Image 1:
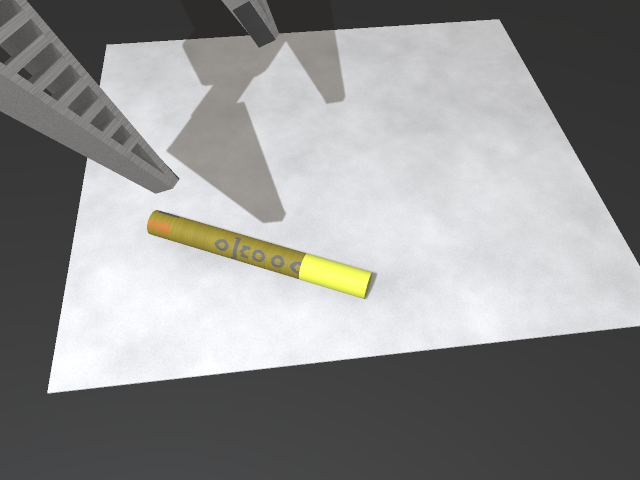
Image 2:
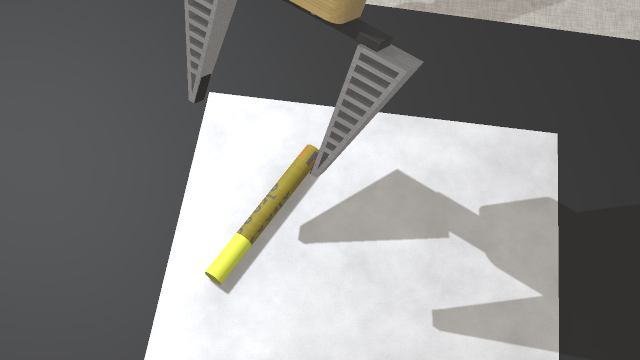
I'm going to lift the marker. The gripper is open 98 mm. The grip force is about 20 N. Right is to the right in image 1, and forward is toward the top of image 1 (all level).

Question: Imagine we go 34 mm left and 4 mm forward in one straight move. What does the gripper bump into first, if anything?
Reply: Nothing
